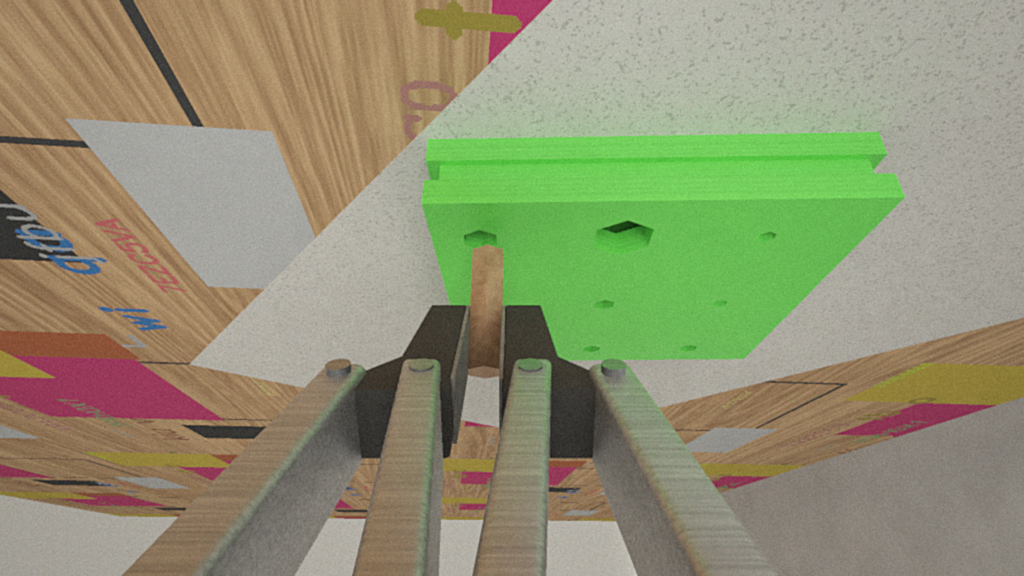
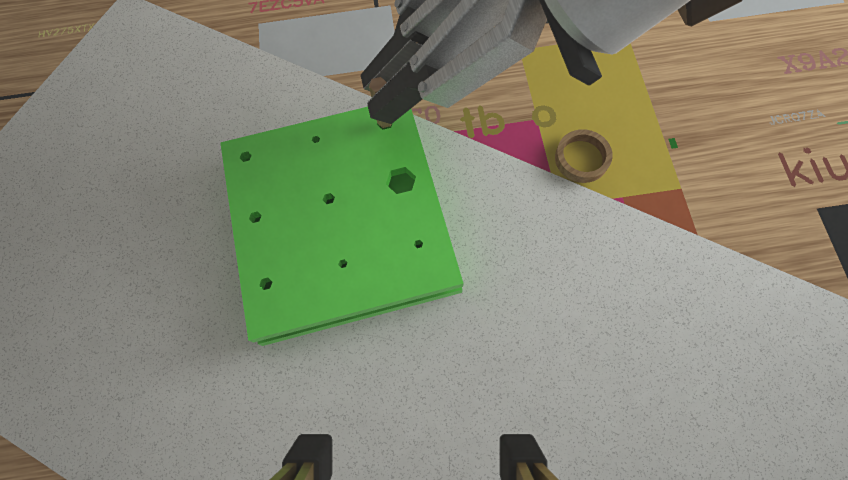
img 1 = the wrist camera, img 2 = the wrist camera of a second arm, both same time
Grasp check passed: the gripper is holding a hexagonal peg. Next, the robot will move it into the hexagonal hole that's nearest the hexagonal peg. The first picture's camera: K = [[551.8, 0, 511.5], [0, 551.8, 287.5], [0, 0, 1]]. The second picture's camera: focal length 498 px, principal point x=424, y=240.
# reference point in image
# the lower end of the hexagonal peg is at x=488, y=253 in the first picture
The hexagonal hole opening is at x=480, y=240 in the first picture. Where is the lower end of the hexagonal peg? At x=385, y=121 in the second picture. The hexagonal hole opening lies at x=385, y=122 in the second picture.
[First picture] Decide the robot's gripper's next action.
Move the hexagonal peg 2 mm left. Then push it straight in.
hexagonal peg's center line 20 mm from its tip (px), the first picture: x=486, y=321
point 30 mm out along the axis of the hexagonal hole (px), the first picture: x=477, y=342
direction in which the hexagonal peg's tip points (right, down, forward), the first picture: [0.00, -0.89, 0.46]
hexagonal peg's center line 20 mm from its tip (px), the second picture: x=381, y=100
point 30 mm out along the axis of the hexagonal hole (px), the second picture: x=378, y=90
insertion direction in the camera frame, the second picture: [0.03, 0.33, 0.94]
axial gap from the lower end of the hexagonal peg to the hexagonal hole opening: 4 mm
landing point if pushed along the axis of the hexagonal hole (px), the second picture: x=386, y=125
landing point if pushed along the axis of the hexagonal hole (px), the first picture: x=488, y=239
